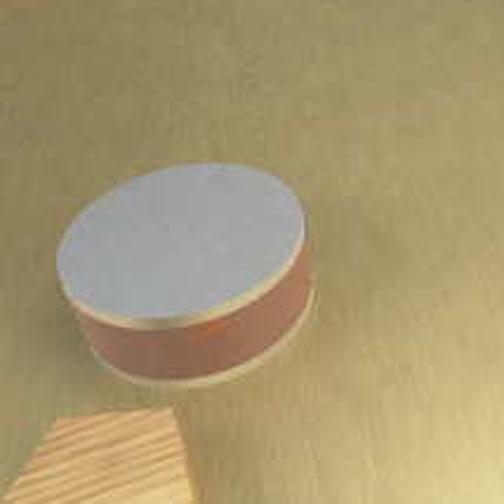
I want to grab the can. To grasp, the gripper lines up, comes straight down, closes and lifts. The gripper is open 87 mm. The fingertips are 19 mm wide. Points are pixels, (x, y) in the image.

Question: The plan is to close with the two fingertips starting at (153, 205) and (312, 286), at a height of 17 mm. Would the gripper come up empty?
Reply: No
